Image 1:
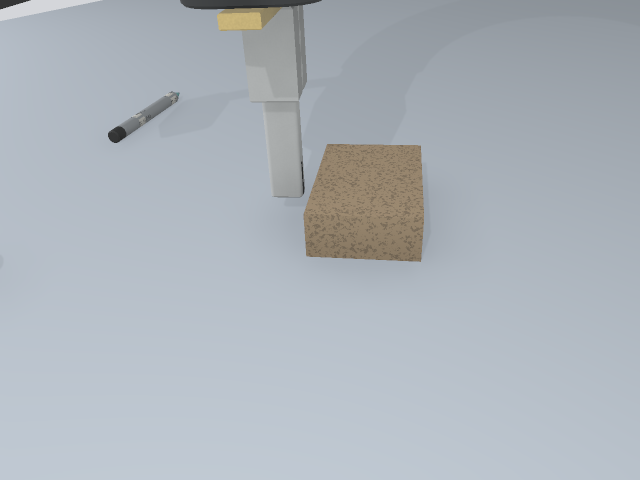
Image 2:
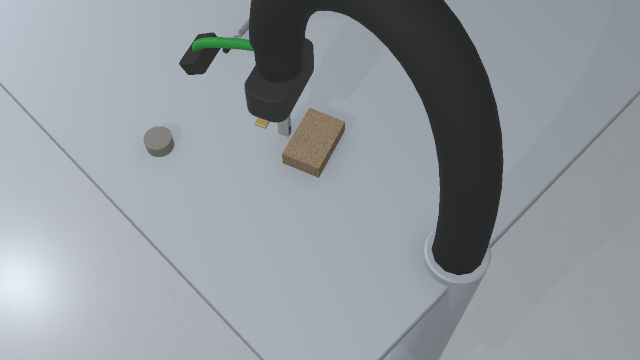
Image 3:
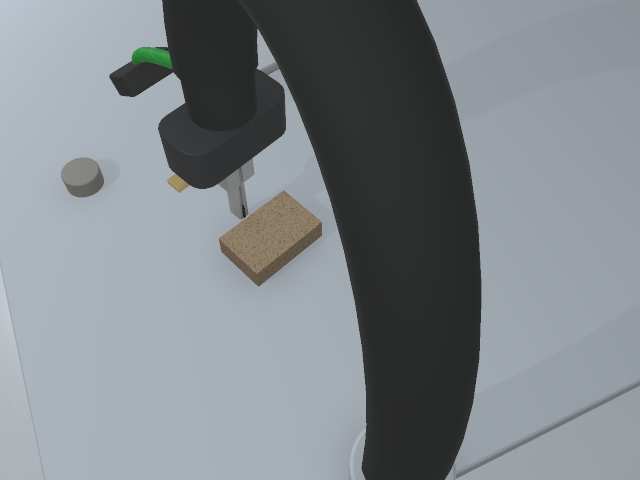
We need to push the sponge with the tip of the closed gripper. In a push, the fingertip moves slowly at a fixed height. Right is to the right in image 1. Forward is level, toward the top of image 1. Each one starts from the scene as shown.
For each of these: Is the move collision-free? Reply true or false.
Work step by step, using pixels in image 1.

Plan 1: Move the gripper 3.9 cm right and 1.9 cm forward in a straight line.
Path of the gripper's tip: [288, 193] to [353, 176]
Height above the table: 1.6 cm to 1.6 cm
After 0.9 cm, a finger hits the sponge at [316, 176].
Answer: false

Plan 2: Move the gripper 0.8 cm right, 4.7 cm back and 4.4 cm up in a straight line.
Path of the gripper's tip: [288, 193] to [294, 155]
Height above the table: 1.6 cm to 5.9 cm
Nothing is in the way.
Answer: true

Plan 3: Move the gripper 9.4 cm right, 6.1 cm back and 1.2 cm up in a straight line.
Path of the gripper's tip: [288, 193] to [480, 223]
Height above the table: 1.6 cm to 2.7 cm
After 0.9 cm, a finger hits the sponge at [314, 183].
Answer: false
